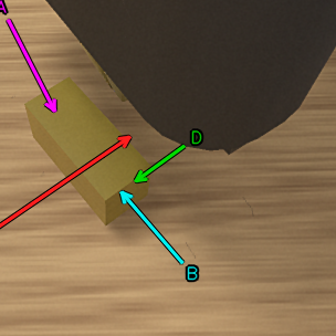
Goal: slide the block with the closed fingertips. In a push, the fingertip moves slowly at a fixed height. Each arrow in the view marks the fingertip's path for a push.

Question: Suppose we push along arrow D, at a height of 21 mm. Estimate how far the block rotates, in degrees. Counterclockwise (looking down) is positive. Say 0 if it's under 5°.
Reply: -20

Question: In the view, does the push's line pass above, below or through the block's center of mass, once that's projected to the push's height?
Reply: Below it

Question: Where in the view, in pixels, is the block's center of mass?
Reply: (87, 150)

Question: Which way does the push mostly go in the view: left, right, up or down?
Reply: left
